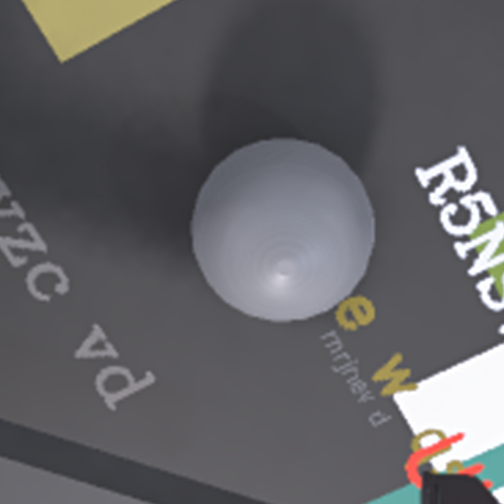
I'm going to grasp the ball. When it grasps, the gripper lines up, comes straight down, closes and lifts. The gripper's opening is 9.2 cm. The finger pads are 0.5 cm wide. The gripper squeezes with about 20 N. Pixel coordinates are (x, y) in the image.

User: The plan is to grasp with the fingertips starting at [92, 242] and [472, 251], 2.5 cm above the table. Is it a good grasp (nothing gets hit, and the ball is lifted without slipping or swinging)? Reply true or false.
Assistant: true
